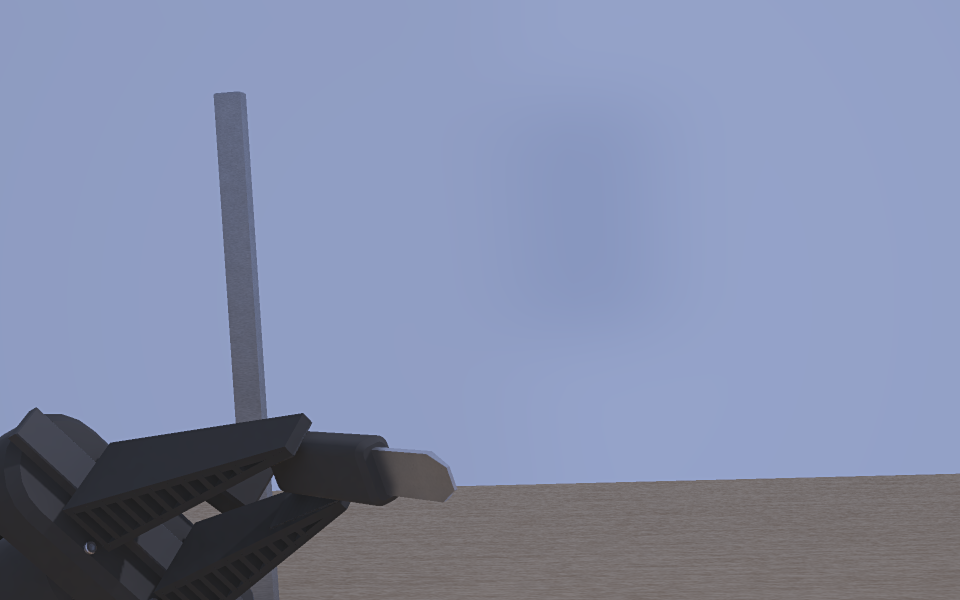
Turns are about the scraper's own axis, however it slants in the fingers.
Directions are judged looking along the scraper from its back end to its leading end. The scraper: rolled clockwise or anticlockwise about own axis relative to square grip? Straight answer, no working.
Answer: Anticlockwise

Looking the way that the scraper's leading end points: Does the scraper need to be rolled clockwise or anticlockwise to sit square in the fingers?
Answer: Clockwise
